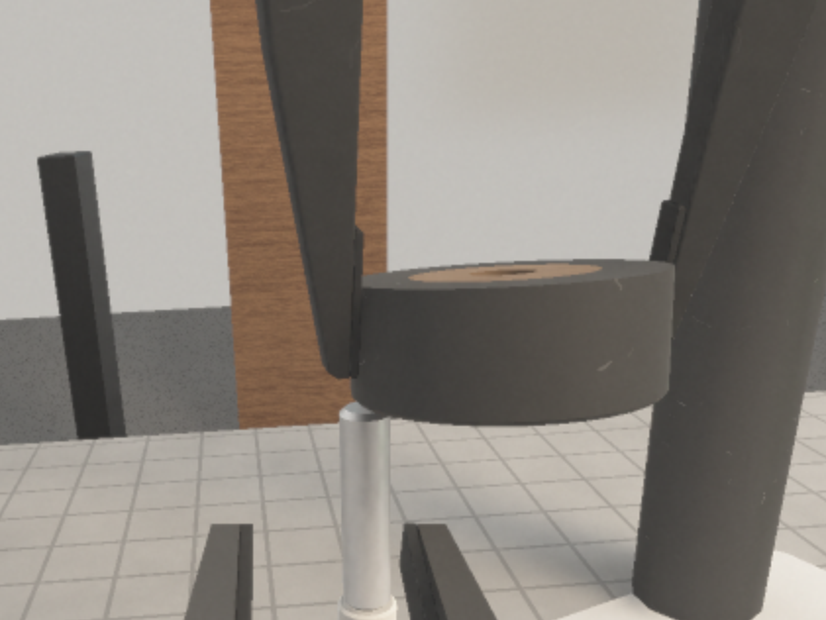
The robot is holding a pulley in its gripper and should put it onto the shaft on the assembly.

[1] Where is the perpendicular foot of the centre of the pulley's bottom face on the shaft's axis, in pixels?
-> [364, 384]
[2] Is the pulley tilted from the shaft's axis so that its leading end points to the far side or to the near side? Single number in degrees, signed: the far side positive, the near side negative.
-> -6
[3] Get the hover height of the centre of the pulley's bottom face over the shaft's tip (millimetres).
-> 4.2
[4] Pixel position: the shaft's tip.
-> [364, 407]
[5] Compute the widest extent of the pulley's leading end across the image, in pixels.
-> 316
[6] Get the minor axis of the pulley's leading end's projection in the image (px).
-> 64
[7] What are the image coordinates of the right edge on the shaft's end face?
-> [384, 407]
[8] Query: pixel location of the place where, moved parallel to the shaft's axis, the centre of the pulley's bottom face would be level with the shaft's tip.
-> [501, 414]
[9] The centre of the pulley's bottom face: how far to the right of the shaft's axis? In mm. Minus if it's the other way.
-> 22.8
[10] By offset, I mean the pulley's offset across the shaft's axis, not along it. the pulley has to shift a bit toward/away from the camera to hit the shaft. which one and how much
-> away, 3.1 mm
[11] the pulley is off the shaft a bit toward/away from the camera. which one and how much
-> toward, 3.1 mm
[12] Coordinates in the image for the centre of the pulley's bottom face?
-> [502, 390]
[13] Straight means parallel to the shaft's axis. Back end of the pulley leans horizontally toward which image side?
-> Left
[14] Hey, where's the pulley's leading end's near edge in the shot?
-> [515, 428]
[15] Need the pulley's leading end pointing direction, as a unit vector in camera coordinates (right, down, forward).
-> [0.07, 0.96, 0.26]
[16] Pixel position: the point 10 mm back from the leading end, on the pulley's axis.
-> [502, 329]
